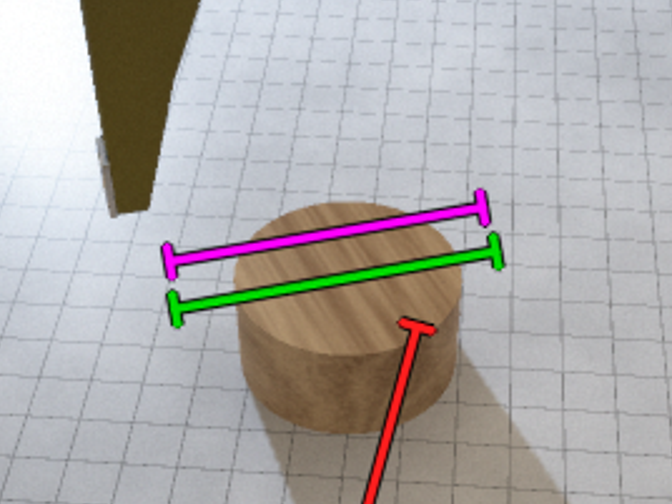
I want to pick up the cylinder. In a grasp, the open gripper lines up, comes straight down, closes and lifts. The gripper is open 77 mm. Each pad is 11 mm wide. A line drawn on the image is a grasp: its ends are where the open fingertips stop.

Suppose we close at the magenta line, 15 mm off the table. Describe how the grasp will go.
A finger catches its edge, and pushes it aside.
